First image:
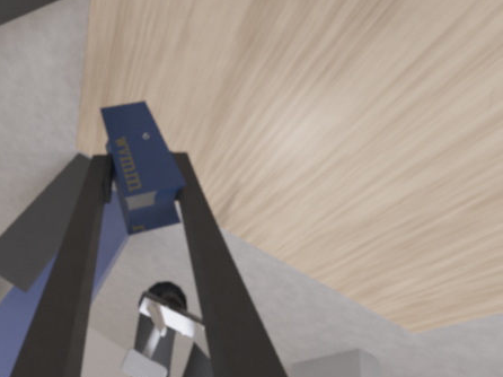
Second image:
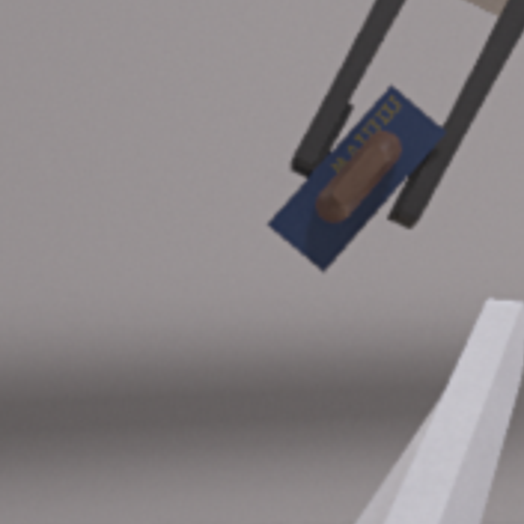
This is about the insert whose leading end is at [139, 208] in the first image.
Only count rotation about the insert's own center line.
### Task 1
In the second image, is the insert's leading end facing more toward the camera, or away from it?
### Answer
toward
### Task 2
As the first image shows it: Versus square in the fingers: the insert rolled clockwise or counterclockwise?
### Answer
counterclockwise
